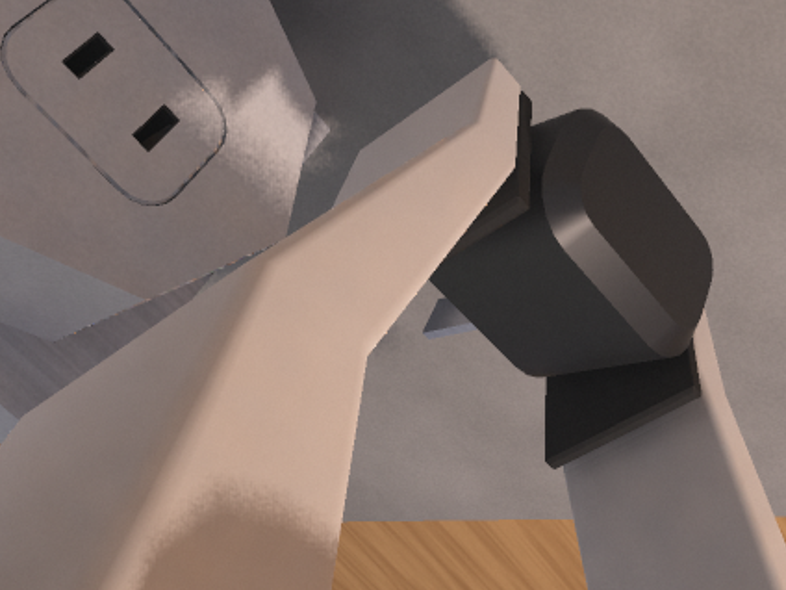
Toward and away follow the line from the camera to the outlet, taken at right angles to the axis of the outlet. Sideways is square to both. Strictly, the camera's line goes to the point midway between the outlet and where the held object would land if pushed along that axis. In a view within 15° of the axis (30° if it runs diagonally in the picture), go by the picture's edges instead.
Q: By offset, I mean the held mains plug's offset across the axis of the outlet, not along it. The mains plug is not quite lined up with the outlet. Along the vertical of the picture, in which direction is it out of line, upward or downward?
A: Downward

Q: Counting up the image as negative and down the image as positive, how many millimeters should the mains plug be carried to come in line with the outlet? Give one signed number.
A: -41.8 mm

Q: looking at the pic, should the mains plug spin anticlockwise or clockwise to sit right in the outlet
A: clockwise

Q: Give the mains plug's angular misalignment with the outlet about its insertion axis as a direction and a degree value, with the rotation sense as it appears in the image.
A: anticlockwise 7 deg

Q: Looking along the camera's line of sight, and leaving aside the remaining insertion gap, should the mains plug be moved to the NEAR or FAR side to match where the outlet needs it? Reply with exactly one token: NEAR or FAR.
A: NEAR

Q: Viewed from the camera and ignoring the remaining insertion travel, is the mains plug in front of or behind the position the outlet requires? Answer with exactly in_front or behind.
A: behind

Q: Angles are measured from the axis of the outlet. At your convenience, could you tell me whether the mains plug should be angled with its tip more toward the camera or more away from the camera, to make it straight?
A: Toward

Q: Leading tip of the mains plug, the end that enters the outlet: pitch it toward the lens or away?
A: Toward the lens

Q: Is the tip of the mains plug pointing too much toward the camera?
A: No

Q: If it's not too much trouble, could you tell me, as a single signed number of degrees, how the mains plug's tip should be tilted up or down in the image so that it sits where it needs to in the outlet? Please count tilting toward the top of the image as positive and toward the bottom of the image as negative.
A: -4°

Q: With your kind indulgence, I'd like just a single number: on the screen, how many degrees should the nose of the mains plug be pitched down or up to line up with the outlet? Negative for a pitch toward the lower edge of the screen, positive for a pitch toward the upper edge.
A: -4°

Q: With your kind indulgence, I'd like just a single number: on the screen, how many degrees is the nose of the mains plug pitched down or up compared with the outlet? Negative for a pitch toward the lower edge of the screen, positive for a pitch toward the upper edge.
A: +4°
